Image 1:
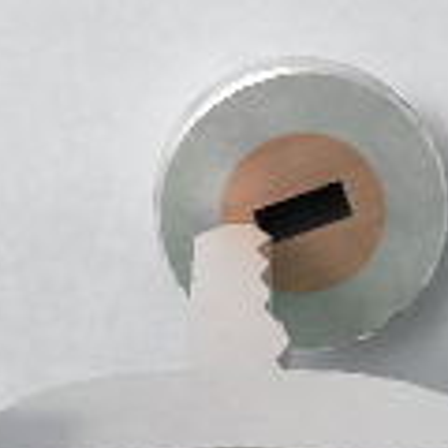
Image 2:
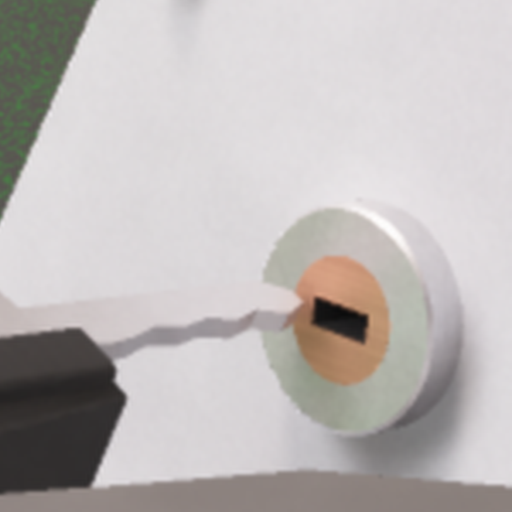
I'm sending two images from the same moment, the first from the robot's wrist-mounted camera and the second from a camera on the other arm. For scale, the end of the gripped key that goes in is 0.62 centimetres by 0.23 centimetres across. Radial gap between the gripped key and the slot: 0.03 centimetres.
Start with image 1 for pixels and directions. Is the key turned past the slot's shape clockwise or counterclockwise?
clockwise
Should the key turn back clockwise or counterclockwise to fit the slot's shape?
counterclockwise
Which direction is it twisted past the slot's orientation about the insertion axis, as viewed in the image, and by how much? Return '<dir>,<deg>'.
clockwise,19
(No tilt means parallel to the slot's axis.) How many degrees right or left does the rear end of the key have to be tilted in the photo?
3° right.
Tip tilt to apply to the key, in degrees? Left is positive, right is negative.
+3°
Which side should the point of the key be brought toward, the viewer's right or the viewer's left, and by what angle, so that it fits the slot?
The viewer's left, 3°
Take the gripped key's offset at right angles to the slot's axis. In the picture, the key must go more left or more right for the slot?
More right
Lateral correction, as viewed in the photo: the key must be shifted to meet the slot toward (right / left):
Right
